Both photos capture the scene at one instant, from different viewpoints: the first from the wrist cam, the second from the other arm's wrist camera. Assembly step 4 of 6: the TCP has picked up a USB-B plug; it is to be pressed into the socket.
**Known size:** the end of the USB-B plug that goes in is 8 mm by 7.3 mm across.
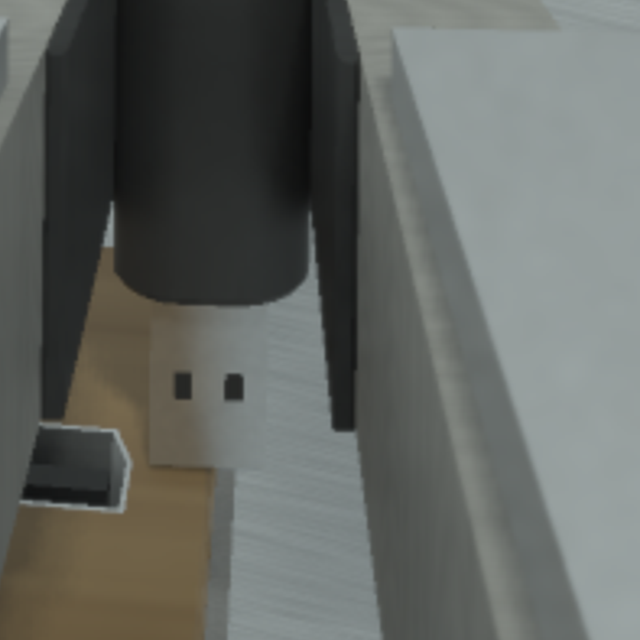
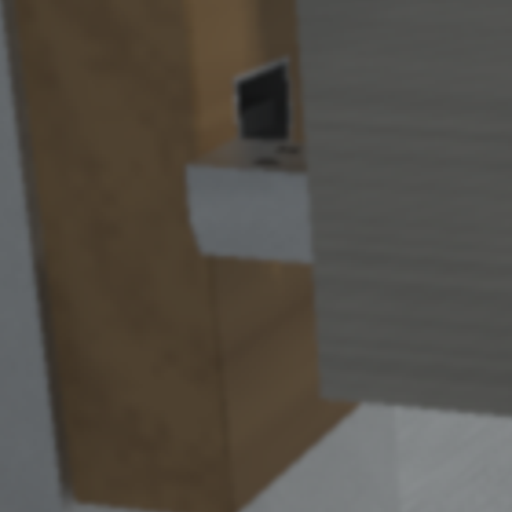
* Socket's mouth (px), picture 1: (62, 465)
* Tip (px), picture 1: (208, 438)
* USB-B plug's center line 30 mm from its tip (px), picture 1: (214, 13)
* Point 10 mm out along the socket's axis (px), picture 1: (69, 320)
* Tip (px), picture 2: (211, 197)
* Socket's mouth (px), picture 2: (265, 119)
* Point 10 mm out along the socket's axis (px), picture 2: (379, 126)
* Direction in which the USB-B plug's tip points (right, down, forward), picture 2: [-0.98, -0.08, 0.18]
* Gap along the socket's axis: 0.3 mm
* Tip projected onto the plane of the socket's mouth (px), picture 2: (208, 196)
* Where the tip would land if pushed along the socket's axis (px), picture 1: (208, 442)
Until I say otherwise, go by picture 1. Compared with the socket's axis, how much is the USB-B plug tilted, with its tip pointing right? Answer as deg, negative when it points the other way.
2
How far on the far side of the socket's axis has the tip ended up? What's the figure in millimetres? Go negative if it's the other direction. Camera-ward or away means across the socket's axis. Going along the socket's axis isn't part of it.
3.1
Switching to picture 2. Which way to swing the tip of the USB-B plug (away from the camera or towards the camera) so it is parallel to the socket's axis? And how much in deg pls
Away, 2°
